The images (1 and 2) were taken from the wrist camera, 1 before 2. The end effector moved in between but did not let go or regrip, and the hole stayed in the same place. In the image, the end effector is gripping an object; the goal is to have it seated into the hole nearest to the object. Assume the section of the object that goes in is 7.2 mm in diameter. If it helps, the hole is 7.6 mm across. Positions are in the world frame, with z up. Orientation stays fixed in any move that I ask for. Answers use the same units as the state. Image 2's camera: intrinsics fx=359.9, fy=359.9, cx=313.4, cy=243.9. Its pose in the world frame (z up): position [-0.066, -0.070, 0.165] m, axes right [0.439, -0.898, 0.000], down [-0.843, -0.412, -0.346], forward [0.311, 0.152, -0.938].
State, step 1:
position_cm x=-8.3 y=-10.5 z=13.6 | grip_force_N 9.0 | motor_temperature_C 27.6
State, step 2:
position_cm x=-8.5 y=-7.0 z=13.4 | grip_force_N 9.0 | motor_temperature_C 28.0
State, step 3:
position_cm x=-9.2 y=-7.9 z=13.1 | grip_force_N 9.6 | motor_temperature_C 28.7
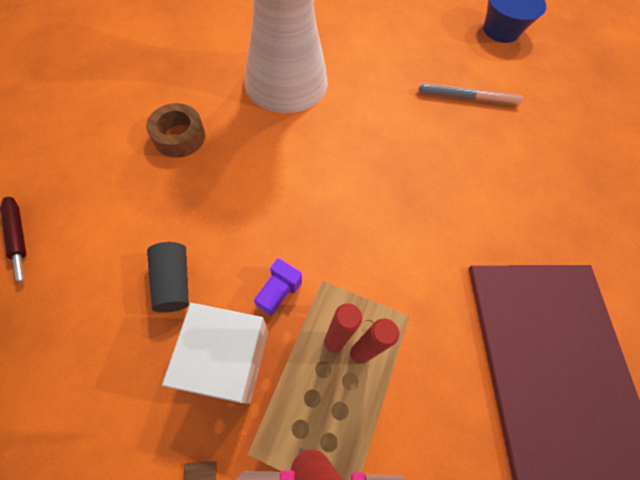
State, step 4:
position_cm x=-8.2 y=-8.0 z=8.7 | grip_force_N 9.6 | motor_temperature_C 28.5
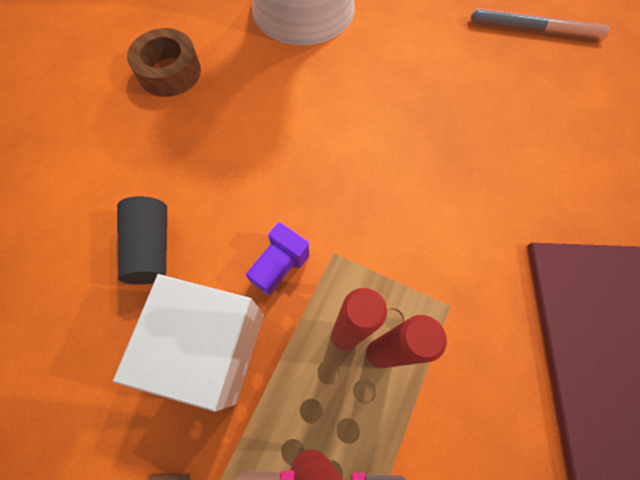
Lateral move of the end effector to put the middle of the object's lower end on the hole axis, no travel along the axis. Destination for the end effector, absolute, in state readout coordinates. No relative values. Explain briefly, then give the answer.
Now at x=-8.2 y=-8.0 z=8.7
Move by x=-0.2 y=0.2 z=0.0
x: -8.2 - 0.2 = -8.4
y: -8.0 + 0.2 = -7.8
z: 8.7 + 0.0 = 8.7
Answer: x=-8.4 y=-7.8 z=8.7

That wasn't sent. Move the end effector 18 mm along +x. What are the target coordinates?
x=-6.4 y=-8.0 z=8.7
